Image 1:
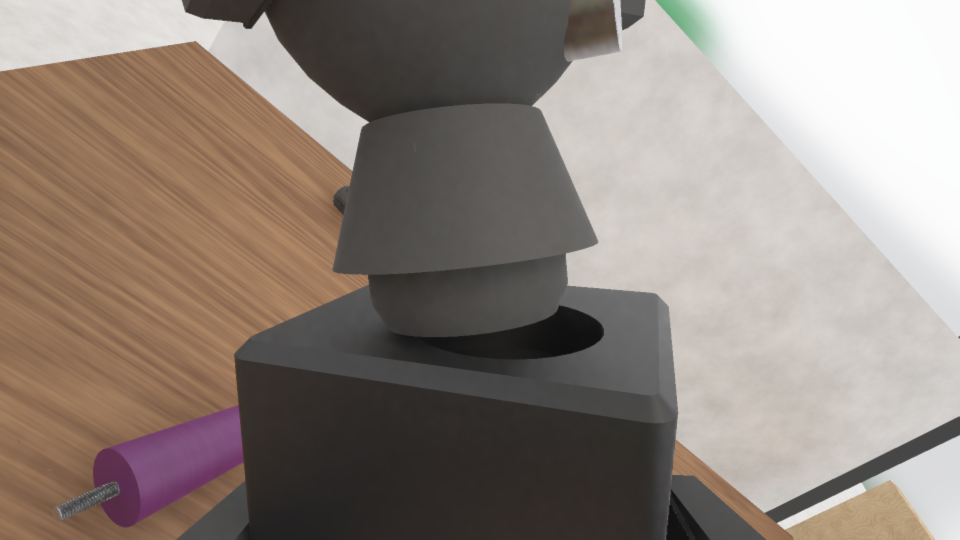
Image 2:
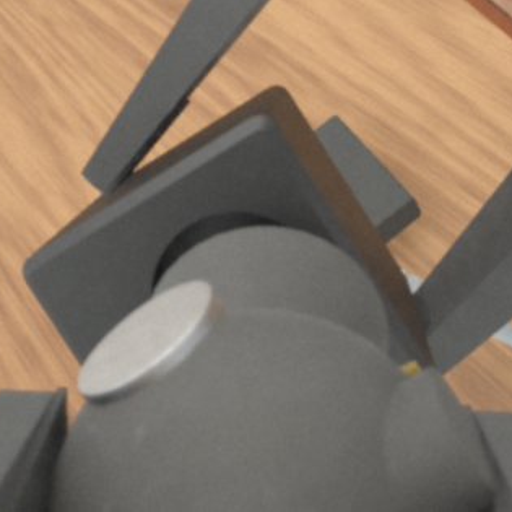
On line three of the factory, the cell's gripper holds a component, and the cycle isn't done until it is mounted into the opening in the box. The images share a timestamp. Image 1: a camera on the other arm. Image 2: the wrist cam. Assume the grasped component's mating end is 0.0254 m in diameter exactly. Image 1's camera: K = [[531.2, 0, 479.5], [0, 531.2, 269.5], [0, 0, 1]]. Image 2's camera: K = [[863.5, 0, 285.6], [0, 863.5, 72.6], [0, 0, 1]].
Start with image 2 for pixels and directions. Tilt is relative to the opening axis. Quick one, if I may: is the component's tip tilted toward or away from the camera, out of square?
Toward

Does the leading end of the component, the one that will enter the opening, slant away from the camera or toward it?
toward

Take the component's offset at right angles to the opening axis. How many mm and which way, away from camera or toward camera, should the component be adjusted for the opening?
1 mm toward the camera.

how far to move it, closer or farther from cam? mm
closer, 1 mm

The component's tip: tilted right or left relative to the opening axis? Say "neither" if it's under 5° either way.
neither

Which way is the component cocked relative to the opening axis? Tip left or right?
Left
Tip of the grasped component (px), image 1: (472, 314)
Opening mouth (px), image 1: (506, 323)
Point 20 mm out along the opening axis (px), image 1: (510, 173)
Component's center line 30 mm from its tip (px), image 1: (447, 79)
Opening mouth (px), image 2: (237, 297)
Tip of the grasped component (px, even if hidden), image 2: (267, 312)
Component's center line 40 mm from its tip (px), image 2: (257, 505)
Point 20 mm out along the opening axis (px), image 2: (222, 350)
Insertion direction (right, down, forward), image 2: [0.04, -0.08, 1.00]
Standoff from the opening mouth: 2 mm
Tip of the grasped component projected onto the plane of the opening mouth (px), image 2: (268, 308)
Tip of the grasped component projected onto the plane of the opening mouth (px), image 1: (472, 327)

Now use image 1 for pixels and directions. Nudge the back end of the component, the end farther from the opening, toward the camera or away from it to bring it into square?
Toward the camera

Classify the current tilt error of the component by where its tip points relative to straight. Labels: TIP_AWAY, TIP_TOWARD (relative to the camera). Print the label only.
TIP_TOWARD
